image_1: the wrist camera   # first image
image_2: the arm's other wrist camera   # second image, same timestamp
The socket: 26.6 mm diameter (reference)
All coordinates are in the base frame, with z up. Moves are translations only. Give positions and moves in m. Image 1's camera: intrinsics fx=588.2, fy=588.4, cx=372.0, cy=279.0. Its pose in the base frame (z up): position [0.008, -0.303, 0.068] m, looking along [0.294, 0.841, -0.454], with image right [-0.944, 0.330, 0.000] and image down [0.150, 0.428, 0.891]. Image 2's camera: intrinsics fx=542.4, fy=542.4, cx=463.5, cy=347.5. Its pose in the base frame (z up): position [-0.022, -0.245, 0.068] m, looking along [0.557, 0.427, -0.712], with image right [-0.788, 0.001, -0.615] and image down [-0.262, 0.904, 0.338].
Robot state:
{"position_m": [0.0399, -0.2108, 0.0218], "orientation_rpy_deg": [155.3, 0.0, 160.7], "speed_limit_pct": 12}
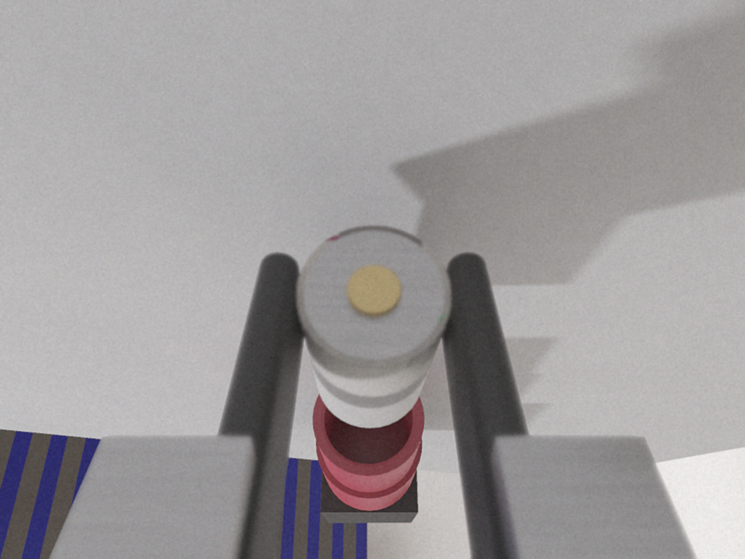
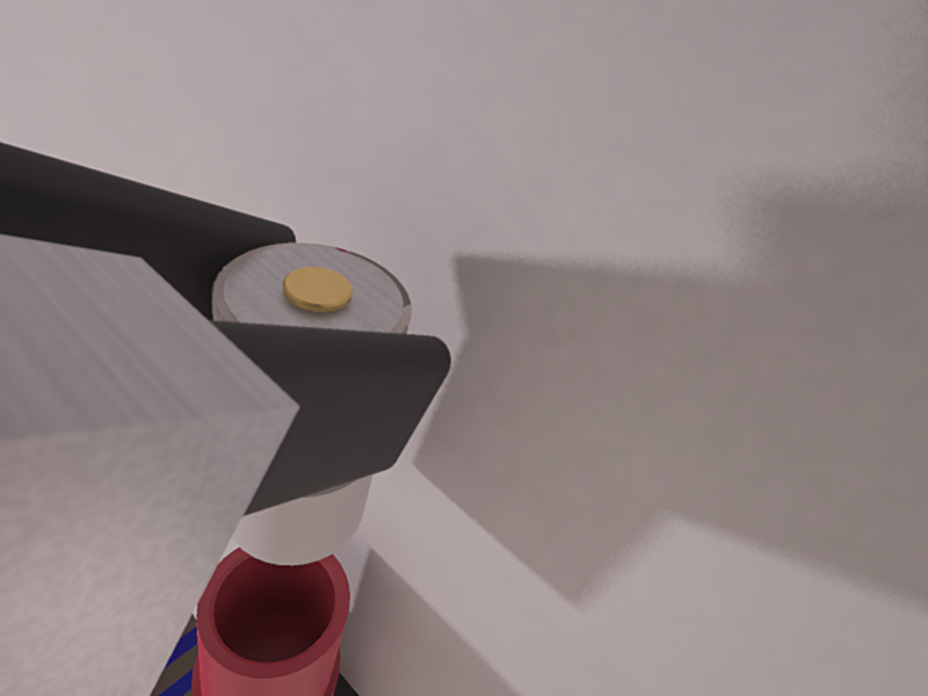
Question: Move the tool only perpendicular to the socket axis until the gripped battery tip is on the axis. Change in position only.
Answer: [0.0005, -0.0002, 0.0016]
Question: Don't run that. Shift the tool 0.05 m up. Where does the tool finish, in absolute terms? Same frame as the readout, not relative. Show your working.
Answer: Now at [0.0399, -0.2108, 0.0218]
Move by [0.0000, 0.0000, 0.0500]
x: 0.0399 + 0.0000 = 0.0399
y: -0.2108 + 0.0000 = -0.2108
z: 0.0218 + 0.0500 = 0.0718
Final answer: [0.0399, -0.2108, 0.0718]
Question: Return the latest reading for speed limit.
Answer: 12%
